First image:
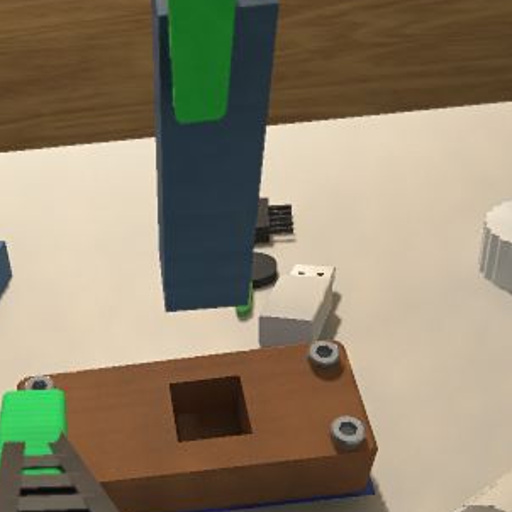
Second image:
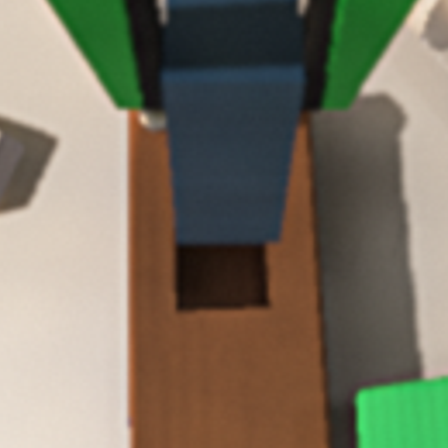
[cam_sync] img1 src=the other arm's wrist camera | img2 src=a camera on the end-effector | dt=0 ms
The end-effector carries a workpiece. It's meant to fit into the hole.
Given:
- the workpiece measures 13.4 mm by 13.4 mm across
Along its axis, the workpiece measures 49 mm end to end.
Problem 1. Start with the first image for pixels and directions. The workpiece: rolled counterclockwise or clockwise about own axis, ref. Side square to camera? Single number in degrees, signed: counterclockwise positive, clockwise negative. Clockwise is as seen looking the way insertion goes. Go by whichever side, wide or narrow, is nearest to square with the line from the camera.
8

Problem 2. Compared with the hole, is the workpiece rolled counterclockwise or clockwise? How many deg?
2° clockwise

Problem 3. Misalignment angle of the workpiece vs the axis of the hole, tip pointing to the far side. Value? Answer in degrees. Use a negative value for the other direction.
1

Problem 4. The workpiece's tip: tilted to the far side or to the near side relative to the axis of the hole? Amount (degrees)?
1° to the far side
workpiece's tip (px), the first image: [202, 279]
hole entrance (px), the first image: [209, 407]
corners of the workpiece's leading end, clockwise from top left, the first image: [159, 254], [236, 247], [248, 305], [165, 312]
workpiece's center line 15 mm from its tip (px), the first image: [204, 209]
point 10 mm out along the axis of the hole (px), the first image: [209, 378]
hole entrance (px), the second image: [222, 262]
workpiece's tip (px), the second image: [228, 193]
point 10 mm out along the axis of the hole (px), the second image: [221, 244]
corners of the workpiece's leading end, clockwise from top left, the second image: [178, 146], [278, 146], [280, 243], [176, 242]
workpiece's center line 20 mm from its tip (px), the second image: [229, 135]
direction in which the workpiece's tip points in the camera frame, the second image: [-0.01, 0.44, 0.90]
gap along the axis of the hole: 39 mm
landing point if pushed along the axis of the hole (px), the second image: [228, 272]
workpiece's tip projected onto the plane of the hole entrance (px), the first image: [202, 412]
